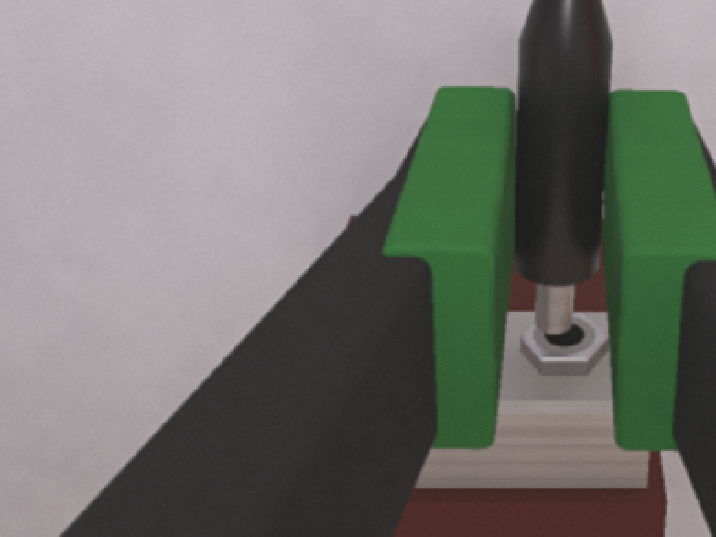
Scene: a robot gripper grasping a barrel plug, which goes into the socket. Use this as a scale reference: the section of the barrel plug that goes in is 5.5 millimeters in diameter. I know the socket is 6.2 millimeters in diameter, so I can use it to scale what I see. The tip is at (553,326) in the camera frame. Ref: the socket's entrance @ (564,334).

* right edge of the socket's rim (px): (585,334)
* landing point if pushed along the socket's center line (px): (552,343)
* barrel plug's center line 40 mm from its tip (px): (564,71)
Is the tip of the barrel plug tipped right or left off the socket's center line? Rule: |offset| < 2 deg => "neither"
neither
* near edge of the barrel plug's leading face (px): (552,334)
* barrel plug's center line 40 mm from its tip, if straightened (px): (557,71)
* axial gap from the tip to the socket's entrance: 2.9 mm
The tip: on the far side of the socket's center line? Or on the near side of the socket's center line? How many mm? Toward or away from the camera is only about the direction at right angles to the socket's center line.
near side, 2.1 mm
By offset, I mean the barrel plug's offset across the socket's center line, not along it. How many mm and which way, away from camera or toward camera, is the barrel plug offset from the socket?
2.1 mm toward the camera.
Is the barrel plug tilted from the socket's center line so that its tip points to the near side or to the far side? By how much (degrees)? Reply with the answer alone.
0 deg
